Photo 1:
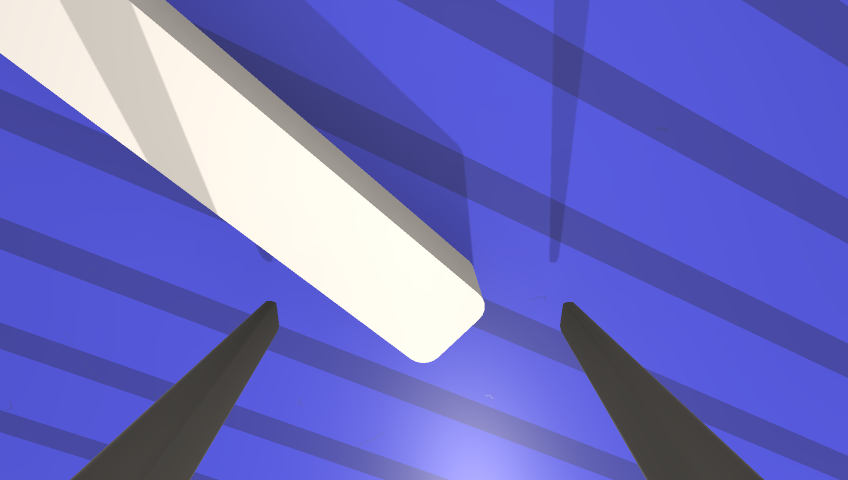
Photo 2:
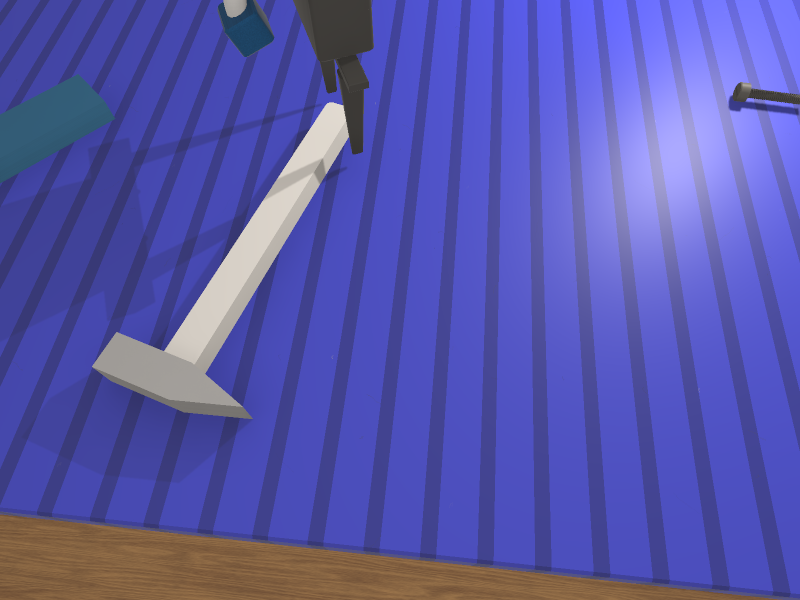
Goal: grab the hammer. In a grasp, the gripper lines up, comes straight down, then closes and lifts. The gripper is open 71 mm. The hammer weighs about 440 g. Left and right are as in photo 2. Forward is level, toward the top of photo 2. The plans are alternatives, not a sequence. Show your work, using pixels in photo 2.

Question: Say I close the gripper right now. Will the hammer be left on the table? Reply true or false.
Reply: Open fingertips: [332, 92] and [357, 152]
Their height above the table: 9 mm
Way in: clear.
The fingers overlap it by 10 mm from their tips.
They meet a corner or a slope.
That's too steep for friction to hold.
Answer: true

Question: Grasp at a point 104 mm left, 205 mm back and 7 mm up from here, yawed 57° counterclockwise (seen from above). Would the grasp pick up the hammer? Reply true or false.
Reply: Open fingertips: [113, 337] and [216, 361]
Their height above the table: 16 mm
Way in: clear.
The fingers overlap it by 9 mm from their tips.
Width at the pads: 55 mm
Once gripped, the pads press on it about 10° from head-on.
Weight: about 440 g
Center of mass: [183, 354], 18 mm horizontally from the middle of where it's gripped
The pads can hold that.
Answer: true

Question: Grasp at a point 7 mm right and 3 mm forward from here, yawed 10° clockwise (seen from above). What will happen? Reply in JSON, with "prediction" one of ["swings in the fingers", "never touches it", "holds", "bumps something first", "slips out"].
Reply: Open fingertips: [347, 88] and [358, 150]
Their height above the table: 9 mm
Way in: clear.
The fingers overlap it by 10 mm from their tips.
They meet a corner or a slope.
That's too steep for friction to hold.
Answer: {"prediction": "slips out"}
